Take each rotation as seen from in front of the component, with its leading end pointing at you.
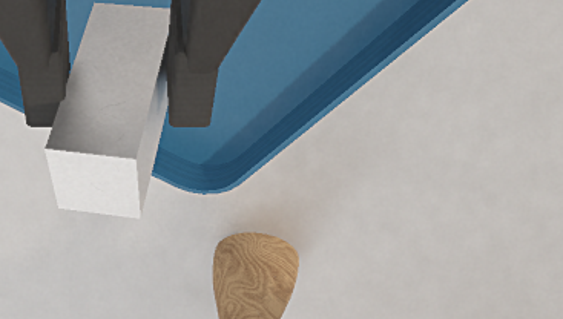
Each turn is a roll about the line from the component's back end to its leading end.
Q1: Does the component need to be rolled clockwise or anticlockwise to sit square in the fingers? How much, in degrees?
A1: 12 degrees clockwise
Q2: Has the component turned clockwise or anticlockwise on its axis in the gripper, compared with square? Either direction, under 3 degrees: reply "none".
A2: anticlockwise
